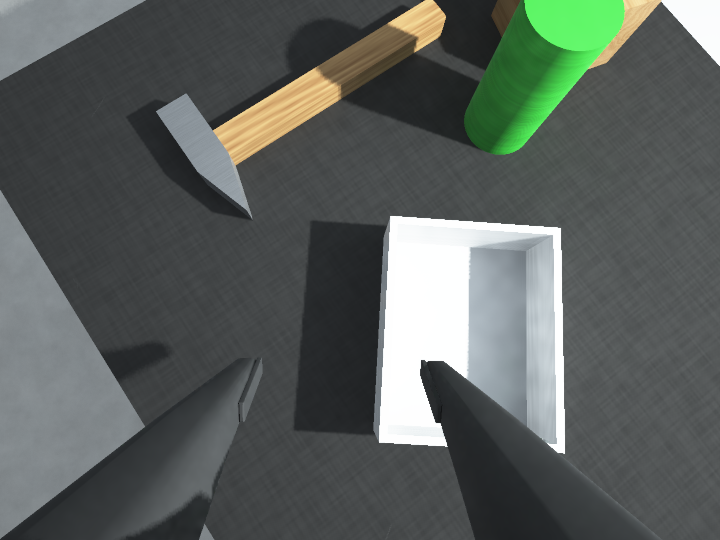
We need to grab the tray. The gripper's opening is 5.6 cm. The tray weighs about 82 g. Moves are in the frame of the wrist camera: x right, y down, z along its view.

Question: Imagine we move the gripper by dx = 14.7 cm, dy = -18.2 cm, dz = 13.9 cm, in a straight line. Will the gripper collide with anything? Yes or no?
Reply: Yes
